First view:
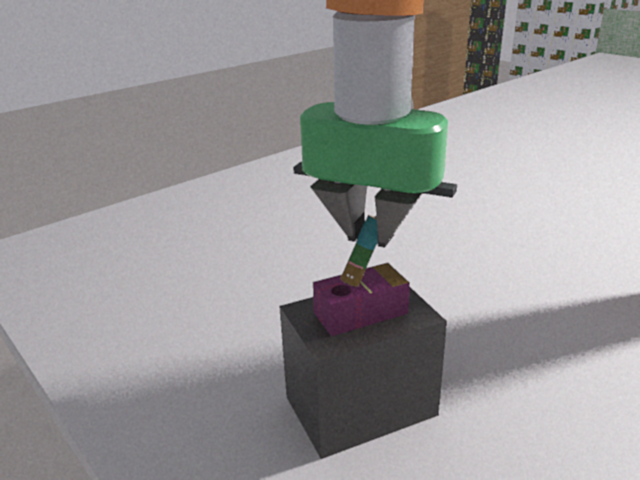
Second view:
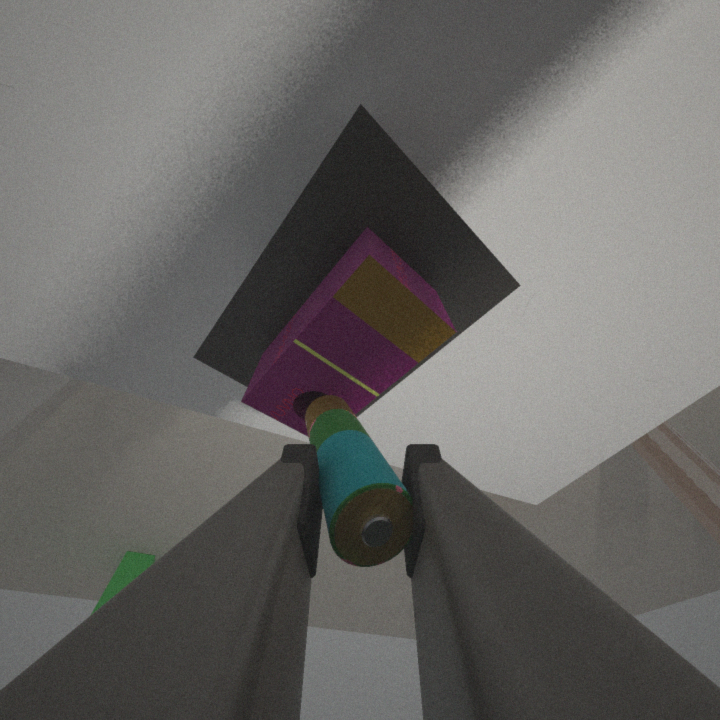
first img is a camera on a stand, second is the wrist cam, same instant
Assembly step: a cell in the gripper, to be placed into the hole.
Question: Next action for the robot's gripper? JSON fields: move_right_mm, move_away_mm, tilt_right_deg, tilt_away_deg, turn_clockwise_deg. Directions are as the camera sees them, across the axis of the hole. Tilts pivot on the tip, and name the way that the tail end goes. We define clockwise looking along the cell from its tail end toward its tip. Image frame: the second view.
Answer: {"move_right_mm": -4.6, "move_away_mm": 3.5, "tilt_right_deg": -10, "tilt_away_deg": 29, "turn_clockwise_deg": 0}
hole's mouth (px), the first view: [341, 290]
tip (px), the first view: [349, 282]
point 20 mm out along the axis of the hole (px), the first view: [340, 266]
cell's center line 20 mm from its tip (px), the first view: [360, 257]
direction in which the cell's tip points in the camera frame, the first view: [-0.39, 0.91, 0.18]
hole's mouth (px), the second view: [314, 407]
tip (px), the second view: [328, 416]
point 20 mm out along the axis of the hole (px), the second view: [306, 458]
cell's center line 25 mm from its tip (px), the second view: [343, 453]
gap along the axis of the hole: 6.6 mm
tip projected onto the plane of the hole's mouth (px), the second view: [329, 401]
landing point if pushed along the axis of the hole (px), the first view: [349, 290]
